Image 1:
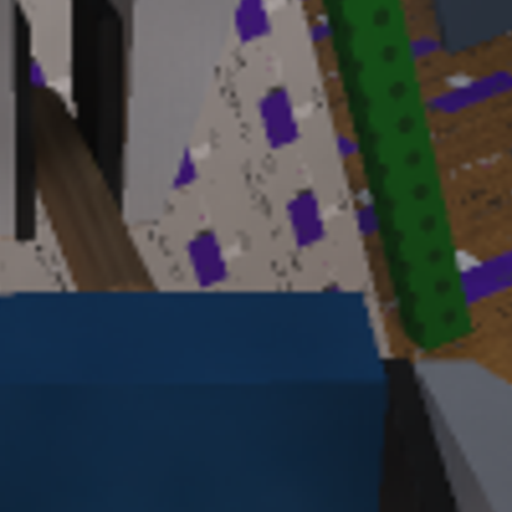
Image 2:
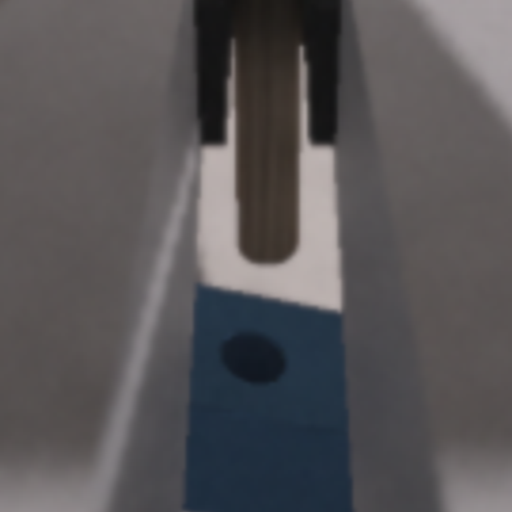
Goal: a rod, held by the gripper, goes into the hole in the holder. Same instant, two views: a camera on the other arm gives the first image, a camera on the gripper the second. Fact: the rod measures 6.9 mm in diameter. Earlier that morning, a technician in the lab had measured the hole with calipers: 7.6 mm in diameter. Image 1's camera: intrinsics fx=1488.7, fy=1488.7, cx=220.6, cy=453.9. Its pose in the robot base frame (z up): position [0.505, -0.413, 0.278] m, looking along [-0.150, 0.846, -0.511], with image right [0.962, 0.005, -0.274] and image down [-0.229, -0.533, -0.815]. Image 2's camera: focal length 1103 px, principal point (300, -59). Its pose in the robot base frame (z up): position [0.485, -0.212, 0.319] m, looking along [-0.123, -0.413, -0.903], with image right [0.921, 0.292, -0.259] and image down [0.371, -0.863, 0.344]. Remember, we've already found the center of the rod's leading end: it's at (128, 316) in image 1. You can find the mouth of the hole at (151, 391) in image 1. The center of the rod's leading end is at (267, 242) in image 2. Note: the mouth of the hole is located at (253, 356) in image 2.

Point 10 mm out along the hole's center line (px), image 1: (153, 338)
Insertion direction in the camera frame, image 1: [0.03, 0.50, -0.87]
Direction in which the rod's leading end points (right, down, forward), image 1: [0.27, 0.57, -0.77]
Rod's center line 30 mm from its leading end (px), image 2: (267, 15)
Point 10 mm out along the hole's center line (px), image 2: (275, 289)
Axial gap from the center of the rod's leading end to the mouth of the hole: 16 mm
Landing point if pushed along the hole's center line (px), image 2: (234, 349)
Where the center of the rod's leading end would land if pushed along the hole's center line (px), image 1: (123, 396)
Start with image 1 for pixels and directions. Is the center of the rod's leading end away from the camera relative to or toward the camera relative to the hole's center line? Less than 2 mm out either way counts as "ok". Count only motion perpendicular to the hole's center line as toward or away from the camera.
ok
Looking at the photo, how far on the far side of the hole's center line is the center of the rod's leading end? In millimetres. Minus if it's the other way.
1
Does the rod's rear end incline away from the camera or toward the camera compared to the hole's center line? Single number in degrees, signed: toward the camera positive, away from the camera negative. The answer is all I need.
6
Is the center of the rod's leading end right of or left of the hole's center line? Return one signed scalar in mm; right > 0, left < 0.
-2
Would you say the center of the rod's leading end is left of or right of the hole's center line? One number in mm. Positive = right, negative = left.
-2
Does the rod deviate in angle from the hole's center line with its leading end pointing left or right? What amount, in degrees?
Right, 15 degrees
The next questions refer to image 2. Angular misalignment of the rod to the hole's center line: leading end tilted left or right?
Right
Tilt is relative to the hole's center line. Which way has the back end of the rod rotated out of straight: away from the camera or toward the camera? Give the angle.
Toward the camera, 10°
